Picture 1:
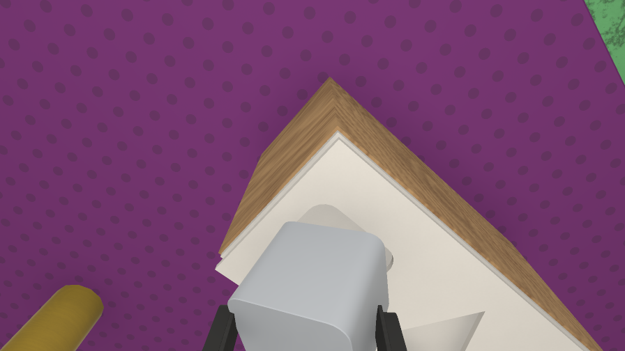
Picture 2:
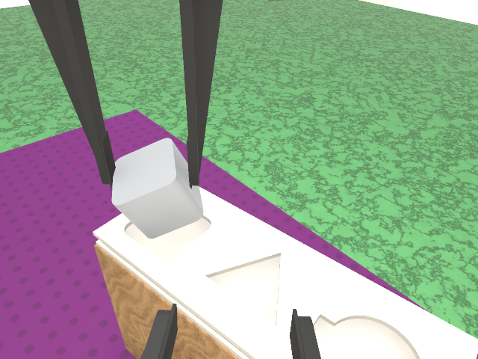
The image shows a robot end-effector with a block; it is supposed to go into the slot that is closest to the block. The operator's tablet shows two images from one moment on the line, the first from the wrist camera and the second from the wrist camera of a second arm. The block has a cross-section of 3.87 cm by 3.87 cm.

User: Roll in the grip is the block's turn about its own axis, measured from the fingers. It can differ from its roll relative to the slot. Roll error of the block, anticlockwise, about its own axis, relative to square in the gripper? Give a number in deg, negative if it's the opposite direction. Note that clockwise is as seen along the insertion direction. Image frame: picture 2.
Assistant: 11.9
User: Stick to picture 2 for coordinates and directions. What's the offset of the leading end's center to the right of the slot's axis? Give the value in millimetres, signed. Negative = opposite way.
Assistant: 4
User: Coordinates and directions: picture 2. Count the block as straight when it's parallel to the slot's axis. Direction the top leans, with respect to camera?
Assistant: Toward the camera.
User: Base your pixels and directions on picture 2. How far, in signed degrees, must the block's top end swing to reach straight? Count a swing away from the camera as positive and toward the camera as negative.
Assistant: +7.1°
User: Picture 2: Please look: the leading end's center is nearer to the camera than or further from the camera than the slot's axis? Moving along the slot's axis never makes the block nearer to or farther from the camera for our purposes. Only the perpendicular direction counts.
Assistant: further
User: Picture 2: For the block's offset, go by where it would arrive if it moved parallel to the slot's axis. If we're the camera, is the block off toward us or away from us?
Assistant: away from us
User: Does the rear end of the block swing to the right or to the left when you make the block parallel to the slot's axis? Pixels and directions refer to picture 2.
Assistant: right
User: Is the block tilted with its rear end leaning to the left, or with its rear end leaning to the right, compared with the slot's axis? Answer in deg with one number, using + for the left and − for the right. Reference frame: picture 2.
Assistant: 23.4
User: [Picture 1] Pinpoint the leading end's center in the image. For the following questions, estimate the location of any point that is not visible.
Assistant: [335, 266]
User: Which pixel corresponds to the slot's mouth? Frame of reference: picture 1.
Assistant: [326, 263]
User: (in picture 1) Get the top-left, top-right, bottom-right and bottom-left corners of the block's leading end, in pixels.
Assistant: [279, 218], [384, 234], [390, 313], [298, 291]
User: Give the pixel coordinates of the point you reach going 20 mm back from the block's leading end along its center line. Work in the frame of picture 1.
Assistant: [314, 309]
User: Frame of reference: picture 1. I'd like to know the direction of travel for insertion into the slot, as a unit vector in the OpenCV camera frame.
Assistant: [0.02, -0.40, 0.92]
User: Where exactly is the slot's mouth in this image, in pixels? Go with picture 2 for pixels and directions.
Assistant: [168, 226]
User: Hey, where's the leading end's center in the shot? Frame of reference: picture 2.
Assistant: [172, 205]
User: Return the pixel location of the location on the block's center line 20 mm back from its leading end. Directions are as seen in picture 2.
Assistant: [157, 186]
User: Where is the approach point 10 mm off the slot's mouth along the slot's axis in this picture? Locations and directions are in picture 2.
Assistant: [166, 214]
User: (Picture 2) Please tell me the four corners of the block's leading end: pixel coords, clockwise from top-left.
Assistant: [144, 194], [196, 173], [205, 218], [146, 241]
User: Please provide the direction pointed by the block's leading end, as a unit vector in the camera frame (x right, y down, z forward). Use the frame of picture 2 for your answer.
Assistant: [0.33, 0.61, 0.72]
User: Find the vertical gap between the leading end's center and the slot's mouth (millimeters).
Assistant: 11
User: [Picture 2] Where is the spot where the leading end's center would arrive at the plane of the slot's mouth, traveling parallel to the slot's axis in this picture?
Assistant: [174, 218]
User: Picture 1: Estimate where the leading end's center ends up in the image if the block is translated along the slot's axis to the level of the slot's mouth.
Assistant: [334, 249]
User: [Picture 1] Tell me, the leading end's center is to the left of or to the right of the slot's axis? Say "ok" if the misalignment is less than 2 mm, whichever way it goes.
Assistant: right
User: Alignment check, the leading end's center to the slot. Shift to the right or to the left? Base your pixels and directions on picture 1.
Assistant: left
